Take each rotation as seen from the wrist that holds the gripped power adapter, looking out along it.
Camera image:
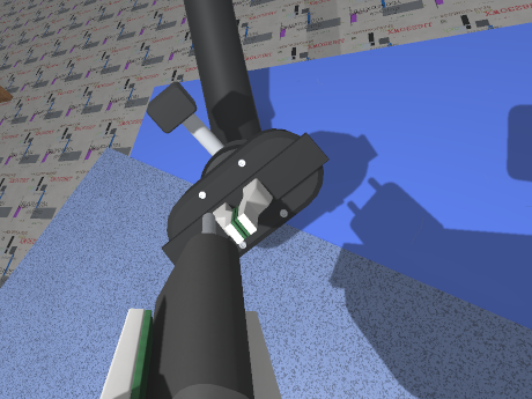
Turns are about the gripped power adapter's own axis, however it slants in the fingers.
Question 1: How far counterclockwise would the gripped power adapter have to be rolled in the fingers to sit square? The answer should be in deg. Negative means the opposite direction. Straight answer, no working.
22.8
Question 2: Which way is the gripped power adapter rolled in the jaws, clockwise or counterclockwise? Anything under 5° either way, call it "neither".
Clockwise
